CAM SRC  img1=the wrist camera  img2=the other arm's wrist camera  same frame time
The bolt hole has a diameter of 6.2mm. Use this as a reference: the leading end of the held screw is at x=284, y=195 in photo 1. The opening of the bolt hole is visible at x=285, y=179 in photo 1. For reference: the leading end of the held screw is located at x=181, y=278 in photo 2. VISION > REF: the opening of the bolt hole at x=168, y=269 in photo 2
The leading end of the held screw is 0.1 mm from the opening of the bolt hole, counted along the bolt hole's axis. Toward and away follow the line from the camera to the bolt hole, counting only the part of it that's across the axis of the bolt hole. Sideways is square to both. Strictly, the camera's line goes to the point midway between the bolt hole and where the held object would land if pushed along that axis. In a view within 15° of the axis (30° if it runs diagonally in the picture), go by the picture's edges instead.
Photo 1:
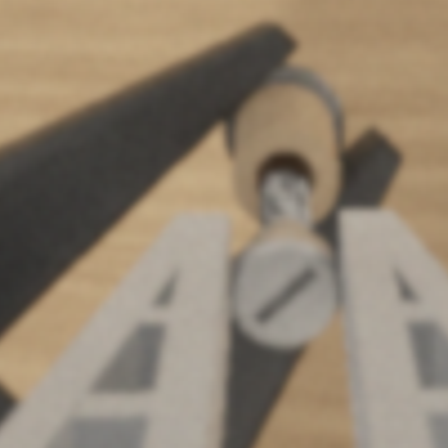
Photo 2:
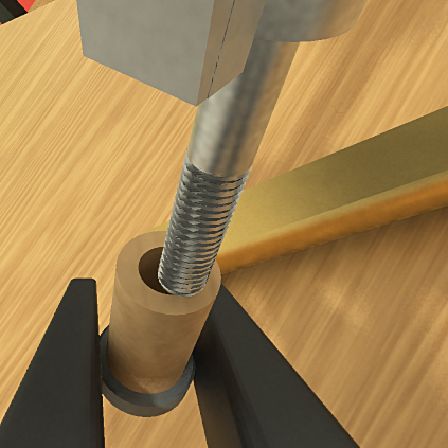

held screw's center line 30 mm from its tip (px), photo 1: x=285, y=294
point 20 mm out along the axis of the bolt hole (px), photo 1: x=286, y=239
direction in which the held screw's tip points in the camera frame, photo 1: [0.01, -0.32, 0.95]
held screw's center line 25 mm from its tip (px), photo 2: x=258, y=31
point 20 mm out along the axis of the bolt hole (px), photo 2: x=213, y=98
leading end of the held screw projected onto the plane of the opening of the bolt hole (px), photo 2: x=180, y=278
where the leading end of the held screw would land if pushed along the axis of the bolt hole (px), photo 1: x=284, y=195
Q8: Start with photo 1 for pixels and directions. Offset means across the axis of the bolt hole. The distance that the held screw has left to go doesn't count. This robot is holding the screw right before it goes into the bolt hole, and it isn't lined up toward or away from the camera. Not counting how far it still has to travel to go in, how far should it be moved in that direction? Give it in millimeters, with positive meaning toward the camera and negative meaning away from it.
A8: +1.6 mm
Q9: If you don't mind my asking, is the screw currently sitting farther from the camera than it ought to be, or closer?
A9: farther
